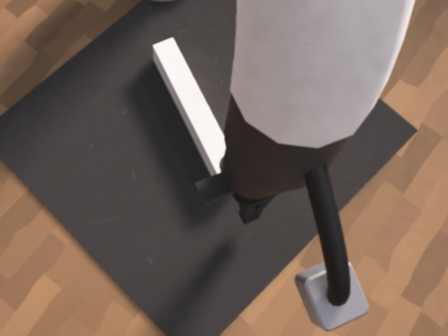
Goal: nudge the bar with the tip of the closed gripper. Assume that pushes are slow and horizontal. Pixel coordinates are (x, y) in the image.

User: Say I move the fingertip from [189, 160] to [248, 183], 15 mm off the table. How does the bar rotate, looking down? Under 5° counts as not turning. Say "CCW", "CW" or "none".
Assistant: CCW
